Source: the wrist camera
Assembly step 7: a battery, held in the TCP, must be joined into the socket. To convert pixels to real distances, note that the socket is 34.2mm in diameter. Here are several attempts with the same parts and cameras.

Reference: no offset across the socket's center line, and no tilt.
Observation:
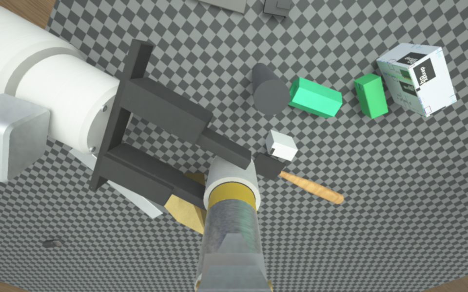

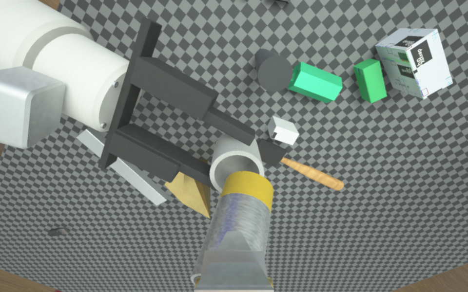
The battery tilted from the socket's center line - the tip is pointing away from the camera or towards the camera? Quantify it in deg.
towards, 15°

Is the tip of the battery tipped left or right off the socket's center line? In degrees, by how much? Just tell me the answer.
right, 15°

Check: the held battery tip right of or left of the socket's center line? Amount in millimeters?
right, 8.0 mm

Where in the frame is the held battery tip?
(249, 187)

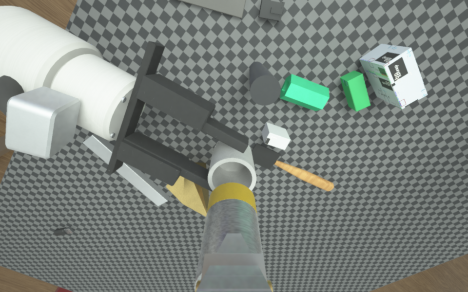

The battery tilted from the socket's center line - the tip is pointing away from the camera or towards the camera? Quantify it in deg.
0°

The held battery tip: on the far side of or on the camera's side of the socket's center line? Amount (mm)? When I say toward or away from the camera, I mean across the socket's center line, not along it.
0.0 mm

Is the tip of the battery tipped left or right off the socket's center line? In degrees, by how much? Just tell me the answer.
0°

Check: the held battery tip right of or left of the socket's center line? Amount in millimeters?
0.0 mm

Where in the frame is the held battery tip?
(232, 201)

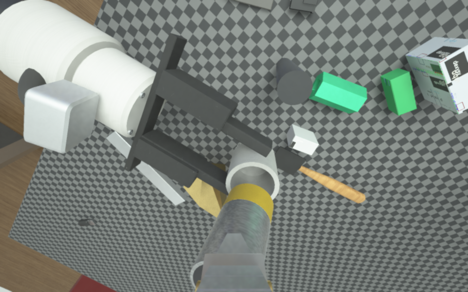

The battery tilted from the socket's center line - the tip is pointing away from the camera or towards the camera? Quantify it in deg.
0°

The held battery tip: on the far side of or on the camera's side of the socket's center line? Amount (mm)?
far side, 4.8 mm

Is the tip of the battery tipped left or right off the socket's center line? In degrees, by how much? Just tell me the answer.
right, 10°

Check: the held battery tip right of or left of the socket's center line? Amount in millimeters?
left, 0.9 mm

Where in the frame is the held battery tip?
(250, 202)

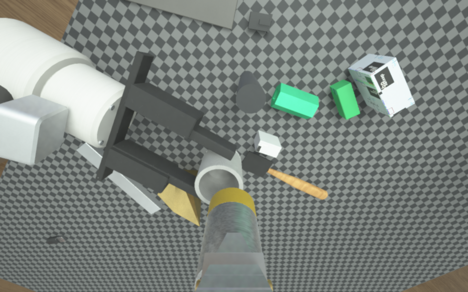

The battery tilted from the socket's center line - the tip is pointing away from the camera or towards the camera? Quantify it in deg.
away, 3°

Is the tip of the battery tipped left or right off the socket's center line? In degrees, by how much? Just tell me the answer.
0°

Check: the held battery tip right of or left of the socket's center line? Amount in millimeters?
right, 11.2 mm

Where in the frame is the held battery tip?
(231, 207)

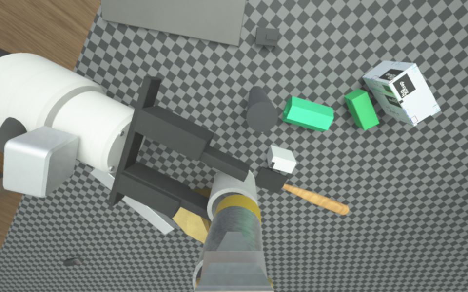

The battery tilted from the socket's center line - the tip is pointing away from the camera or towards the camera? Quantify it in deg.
away, 8°

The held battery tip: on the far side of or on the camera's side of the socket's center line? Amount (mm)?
camera's side, 5.0 mm

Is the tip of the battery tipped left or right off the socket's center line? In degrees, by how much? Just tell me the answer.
right, 4°

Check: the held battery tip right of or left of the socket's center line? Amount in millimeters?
right, 4.3 mm

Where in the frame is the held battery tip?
(238, 215)

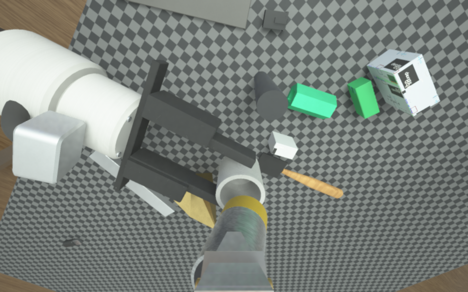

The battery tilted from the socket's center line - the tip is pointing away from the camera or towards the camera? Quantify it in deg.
away, 14°

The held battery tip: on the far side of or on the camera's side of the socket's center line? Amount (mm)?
far side, 1.8 mm

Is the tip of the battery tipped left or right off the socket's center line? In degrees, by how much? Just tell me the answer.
right, 10°

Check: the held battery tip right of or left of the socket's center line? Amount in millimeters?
right, 2.4 mm

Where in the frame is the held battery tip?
(244, 216)

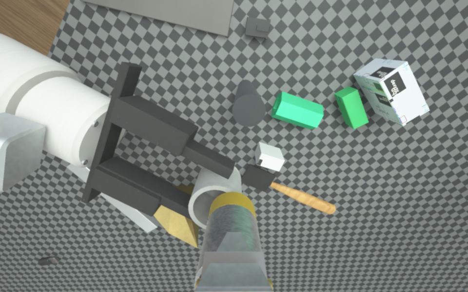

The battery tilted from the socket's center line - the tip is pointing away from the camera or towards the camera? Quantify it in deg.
away, 6°

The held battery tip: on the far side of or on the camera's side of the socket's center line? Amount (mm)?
camera's side, 1.5 mm

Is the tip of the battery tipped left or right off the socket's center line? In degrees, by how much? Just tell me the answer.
right, 1°

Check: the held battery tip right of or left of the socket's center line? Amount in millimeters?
right, 12.5 mm

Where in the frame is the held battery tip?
(232, 212)
